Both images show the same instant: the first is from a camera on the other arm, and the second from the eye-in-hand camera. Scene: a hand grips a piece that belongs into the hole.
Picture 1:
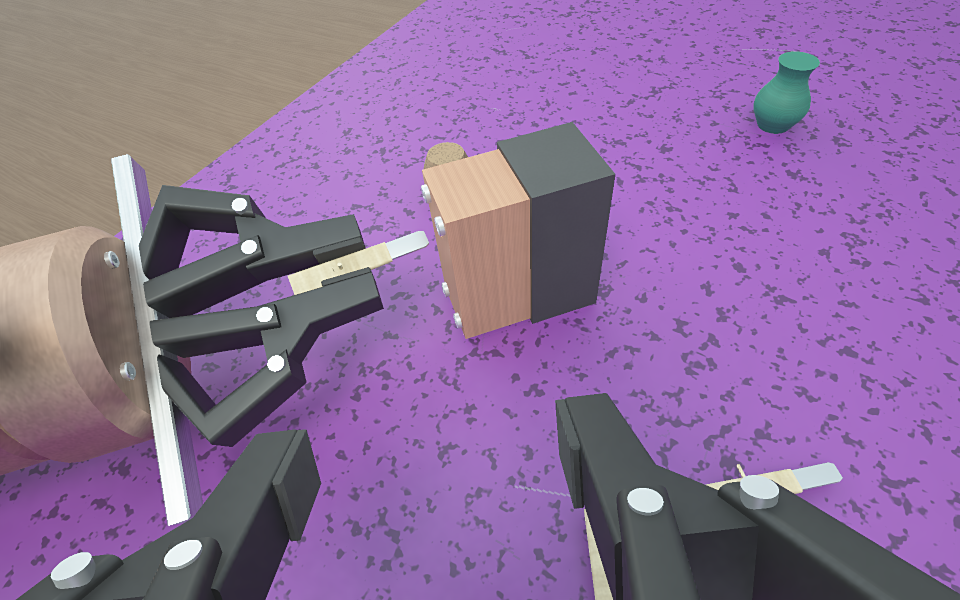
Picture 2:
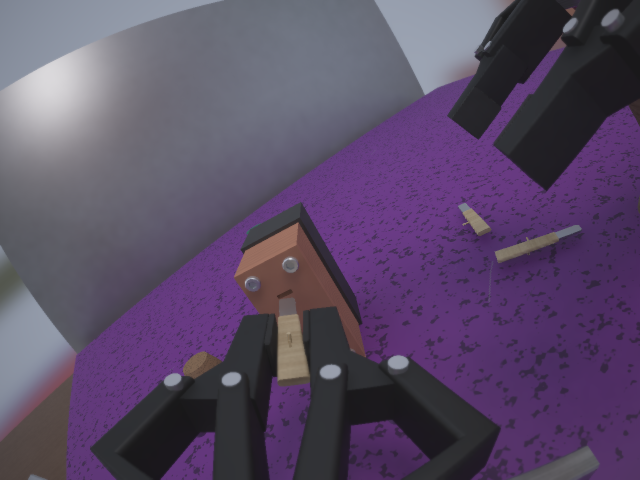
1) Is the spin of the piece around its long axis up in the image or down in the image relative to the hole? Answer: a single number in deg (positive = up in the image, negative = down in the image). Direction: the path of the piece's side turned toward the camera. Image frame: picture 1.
-23
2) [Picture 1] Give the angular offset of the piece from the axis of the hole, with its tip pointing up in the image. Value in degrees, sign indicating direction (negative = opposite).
4
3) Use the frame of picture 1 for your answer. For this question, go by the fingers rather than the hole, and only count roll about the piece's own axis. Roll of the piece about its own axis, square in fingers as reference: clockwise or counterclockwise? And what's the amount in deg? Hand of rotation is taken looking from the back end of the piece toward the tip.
clockwise, 2 deg
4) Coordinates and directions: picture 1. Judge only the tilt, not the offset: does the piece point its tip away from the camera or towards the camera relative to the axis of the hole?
away
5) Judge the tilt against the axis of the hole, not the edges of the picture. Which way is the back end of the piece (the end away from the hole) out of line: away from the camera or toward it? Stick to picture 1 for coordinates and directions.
Toward it
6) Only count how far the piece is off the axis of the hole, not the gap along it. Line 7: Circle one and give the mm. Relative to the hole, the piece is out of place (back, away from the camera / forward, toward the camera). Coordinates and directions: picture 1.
Forward, toward the camera, 0.9 mm
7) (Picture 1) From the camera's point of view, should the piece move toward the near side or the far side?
Toward the far side.
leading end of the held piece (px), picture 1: x=426, y=237
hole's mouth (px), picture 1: x=439, y=231
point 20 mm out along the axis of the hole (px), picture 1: x=381, y=248
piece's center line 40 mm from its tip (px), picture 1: x=308, y=281
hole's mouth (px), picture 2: x=284, y=294
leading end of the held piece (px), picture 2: x=286, y=299
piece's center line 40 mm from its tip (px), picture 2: x=292, y=368
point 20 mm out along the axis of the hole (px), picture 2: x=281, y=324
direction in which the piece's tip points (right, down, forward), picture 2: [-0.13, -0.31, 0.94]
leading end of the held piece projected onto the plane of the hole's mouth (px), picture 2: x=287, y=292
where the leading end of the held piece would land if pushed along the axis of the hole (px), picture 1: x=440, y=233
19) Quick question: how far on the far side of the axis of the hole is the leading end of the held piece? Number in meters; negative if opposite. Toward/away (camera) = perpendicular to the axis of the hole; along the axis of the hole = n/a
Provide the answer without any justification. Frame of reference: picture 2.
-0.0007
